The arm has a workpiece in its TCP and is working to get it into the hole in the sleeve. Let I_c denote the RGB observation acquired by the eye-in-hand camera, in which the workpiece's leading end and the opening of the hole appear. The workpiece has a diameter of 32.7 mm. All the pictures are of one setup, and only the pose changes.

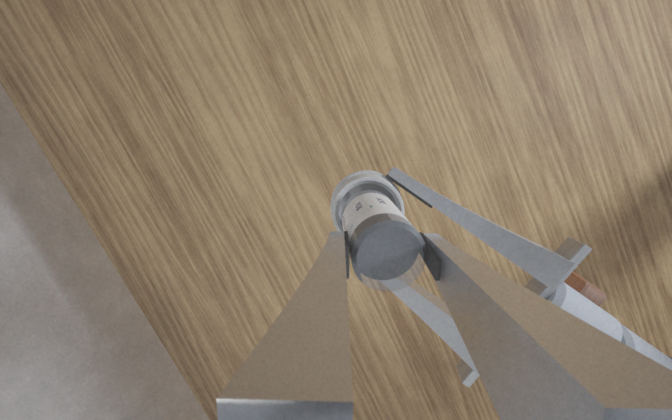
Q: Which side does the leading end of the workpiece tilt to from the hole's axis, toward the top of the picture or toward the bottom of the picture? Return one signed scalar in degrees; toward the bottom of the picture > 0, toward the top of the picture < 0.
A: -2

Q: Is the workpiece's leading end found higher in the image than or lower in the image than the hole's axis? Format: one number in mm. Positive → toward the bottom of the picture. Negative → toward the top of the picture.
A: 0.8

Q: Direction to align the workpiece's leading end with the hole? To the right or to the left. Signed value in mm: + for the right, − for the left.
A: 0.4

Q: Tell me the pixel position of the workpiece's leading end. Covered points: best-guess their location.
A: (368, 215)

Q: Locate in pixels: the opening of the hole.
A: (368, 213)

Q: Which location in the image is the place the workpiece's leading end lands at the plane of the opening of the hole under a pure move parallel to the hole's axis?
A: (367, 214)

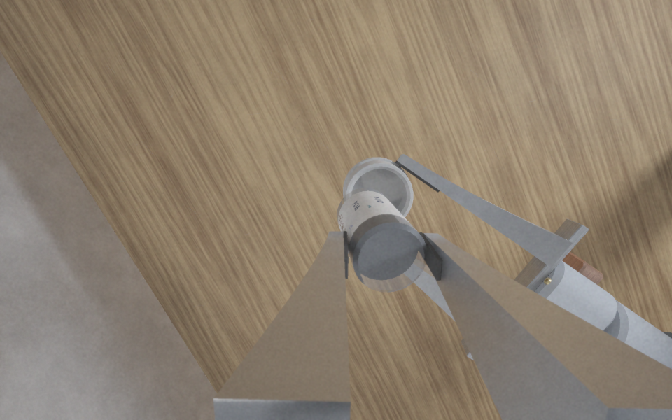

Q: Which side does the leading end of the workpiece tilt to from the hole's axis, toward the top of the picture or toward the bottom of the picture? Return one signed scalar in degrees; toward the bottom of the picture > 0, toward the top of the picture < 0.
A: -2

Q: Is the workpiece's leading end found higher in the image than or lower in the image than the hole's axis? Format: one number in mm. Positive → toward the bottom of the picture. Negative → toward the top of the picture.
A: 5.5

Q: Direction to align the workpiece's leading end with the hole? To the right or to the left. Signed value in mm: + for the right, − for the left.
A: 11.6

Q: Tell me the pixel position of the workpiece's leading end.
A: (363, 213)

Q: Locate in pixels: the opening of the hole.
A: (379, 197)

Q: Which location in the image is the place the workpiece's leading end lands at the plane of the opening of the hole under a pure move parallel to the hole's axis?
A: (361, 205)

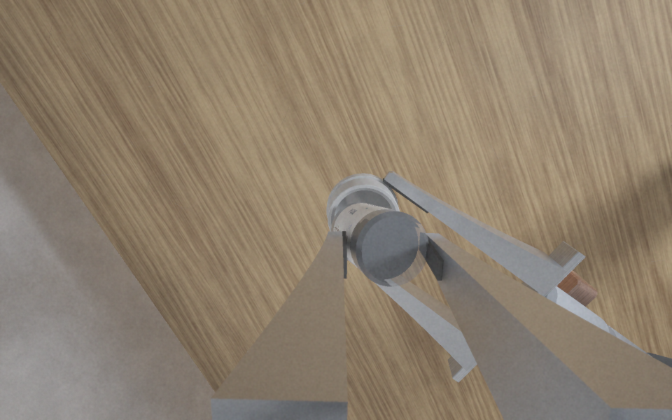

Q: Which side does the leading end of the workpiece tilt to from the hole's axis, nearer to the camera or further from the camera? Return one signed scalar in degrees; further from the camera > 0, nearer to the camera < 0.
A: 12

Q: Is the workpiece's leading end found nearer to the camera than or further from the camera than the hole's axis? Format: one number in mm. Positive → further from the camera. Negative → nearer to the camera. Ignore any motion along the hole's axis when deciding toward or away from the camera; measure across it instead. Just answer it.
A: 3.6

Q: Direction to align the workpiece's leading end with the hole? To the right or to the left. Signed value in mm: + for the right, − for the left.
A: 4.9

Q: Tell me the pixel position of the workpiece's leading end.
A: (357, 229)

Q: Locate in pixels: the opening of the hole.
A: (364, 219)

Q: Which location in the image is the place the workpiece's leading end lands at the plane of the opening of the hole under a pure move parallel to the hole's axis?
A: (356, 226)

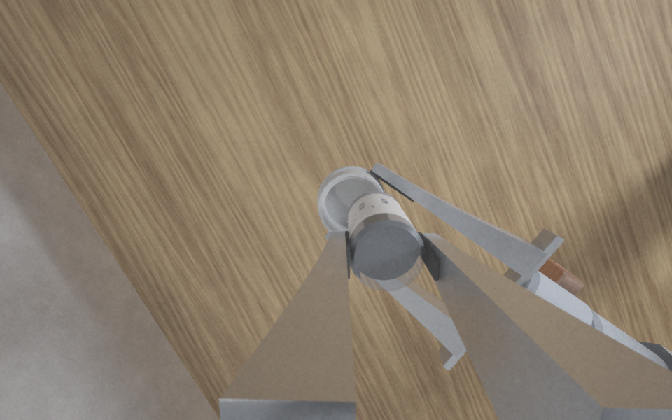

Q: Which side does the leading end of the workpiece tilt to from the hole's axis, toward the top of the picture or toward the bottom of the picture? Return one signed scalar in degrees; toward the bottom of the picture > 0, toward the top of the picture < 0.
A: 1

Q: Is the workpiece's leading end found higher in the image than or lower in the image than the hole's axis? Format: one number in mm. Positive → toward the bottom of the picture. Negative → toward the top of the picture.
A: 1.8

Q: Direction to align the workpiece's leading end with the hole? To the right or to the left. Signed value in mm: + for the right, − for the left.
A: -12.9

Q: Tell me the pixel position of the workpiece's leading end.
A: (374, 216)

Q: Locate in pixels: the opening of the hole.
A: (352, 207)

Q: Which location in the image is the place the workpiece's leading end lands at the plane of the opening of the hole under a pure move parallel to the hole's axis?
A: (372, 210)

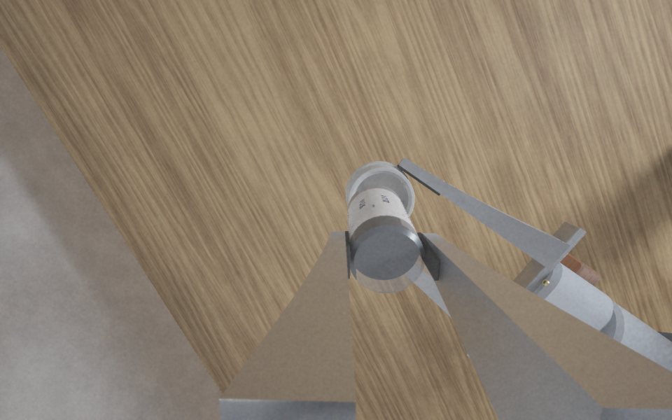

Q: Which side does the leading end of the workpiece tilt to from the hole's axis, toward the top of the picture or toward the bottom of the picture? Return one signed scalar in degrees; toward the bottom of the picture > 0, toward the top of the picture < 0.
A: -5

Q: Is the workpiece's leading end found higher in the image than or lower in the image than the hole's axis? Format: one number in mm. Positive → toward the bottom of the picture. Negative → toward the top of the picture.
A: -0.3

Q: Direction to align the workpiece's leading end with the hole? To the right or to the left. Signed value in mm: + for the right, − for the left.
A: 7.0

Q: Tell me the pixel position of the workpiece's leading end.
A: (374, 209)

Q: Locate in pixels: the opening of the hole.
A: (381, 200)

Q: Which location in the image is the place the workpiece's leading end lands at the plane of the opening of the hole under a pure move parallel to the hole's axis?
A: (371, 200)

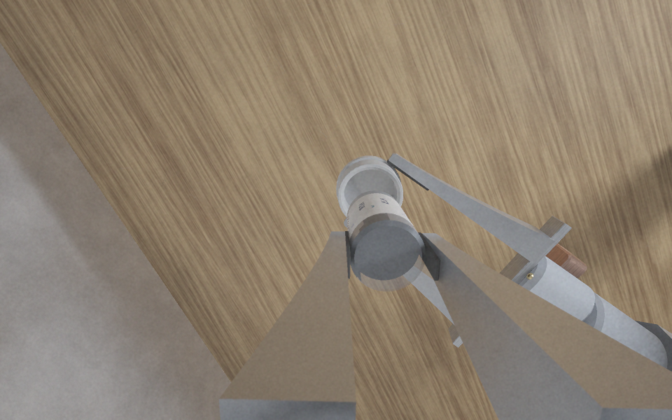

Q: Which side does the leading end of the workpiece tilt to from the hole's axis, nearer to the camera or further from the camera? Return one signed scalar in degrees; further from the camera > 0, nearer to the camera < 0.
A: 4

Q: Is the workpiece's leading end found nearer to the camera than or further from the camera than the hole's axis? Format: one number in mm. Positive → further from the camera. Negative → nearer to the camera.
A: 3.6

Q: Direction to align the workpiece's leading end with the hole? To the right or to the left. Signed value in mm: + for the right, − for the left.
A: 1.0

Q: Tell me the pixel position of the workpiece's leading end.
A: (373, 216)

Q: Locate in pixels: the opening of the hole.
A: (370, 196)

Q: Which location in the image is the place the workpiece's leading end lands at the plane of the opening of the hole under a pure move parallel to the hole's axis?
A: (370, 201)

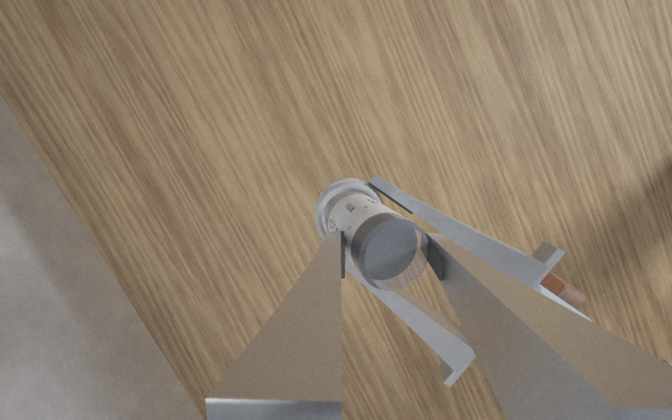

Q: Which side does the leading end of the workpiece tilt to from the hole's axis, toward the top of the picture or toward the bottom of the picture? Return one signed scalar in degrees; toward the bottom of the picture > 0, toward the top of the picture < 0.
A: -1

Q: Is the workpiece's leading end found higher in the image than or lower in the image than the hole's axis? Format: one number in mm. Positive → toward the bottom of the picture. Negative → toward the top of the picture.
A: -4.4

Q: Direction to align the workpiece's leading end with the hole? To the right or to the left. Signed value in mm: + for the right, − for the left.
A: 0.1

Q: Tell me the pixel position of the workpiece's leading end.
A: (351, 217)

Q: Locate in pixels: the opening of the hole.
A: (350, 219)

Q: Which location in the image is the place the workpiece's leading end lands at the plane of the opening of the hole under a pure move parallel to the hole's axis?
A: (350, 212)

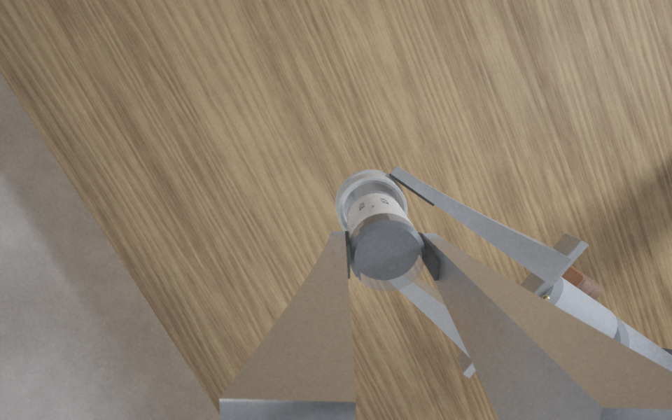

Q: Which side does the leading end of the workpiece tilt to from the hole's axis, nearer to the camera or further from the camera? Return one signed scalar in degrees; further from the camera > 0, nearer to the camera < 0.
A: 0

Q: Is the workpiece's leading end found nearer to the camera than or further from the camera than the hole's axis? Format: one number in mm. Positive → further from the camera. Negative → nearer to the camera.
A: 0.0

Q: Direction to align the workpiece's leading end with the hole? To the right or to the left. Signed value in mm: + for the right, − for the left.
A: 0.0

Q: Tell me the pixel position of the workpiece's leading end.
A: (373, 216)

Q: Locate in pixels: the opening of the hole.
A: (372, 211)

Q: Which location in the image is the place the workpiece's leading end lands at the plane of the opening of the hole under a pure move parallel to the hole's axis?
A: (372, 211)
